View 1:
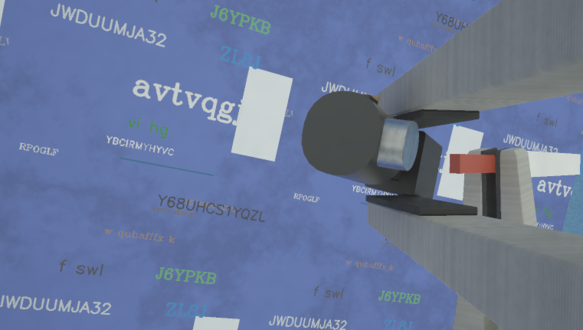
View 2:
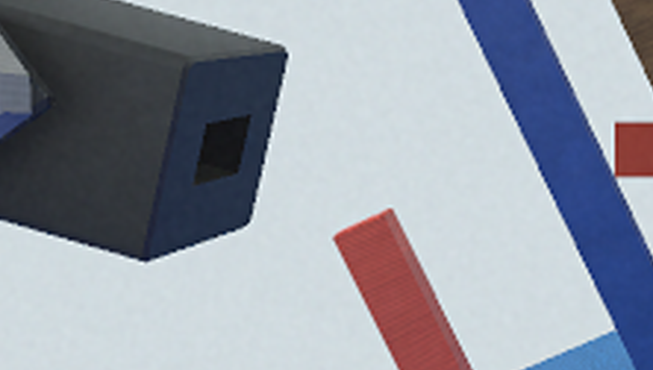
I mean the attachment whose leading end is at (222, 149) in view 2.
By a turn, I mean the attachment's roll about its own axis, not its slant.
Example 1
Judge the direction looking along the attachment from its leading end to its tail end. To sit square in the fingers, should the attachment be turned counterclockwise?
no
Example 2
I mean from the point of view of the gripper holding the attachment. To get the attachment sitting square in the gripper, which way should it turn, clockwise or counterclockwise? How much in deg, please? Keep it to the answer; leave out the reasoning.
counterclockwise, 8°
